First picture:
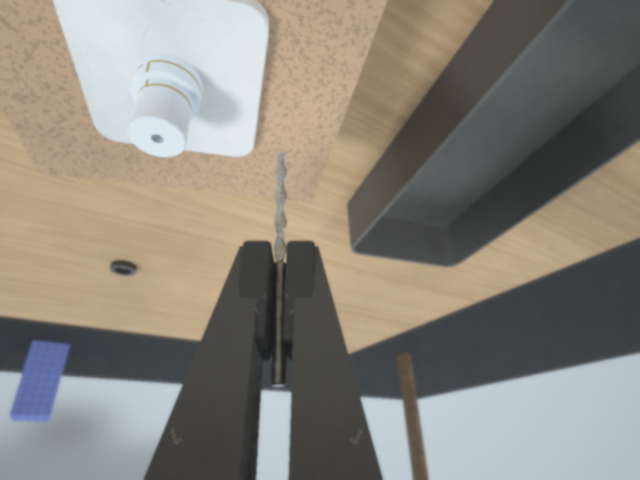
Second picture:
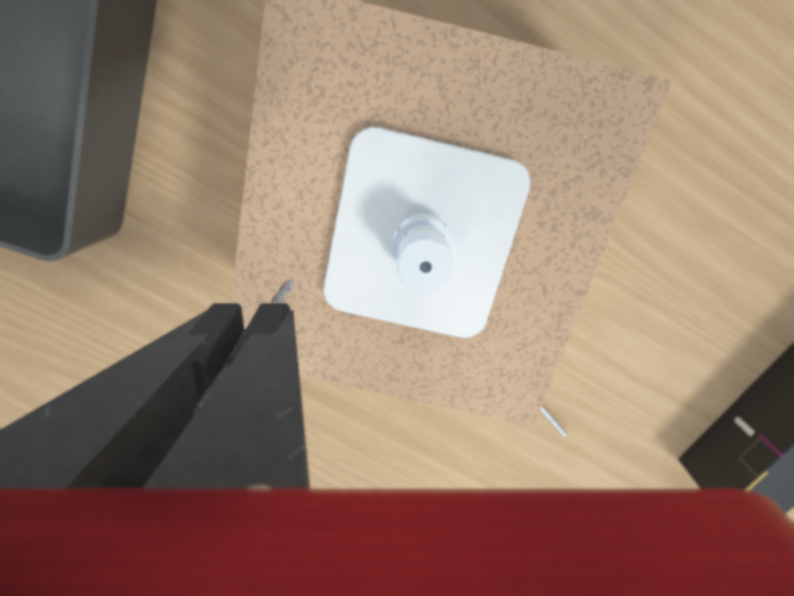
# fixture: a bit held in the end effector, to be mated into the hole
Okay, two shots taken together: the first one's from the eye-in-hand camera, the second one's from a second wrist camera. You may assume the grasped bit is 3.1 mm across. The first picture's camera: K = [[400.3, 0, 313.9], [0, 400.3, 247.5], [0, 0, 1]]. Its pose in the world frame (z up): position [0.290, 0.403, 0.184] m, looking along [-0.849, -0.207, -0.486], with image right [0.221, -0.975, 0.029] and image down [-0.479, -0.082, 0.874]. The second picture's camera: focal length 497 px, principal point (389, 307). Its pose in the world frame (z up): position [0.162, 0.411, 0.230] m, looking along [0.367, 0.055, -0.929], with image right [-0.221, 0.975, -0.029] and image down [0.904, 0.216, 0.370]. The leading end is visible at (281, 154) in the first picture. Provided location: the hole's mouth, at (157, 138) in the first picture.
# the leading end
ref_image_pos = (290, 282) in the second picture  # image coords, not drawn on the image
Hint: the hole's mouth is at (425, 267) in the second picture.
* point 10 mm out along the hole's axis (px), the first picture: (151, 166)
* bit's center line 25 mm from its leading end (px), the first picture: (280, 234)
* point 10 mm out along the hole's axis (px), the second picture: (427, 279)
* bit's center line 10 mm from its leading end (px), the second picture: (281, 296)
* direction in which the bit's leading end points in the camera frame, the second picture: [0.03, -0.37, 0.93]
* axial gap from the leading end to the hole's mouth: 8 mm
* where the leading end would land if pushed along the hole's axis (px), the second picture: (297, 272)
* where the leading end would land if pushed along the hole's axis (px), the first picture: (281, 131)
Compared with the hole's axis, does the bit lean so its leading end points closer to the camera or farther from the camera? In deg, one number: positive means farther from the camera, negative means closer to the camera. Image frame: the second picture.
0.0
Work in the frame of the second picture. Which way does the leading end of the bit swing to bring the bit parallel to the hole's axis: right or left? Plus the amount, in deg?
0.0°
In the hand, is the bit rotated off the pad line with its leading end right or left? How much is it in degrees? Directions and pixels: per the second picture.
1.7° right
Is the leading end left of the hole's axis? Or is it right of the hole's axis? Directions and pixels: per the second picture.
left
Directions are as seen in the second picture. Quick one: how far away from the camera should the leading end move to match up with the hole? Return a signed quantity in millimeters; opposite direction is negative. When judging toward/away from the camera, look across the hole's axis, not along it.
-12
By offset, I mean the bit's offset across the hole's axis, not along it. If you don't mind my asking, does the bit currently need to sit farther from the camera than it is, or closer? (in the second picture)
closer
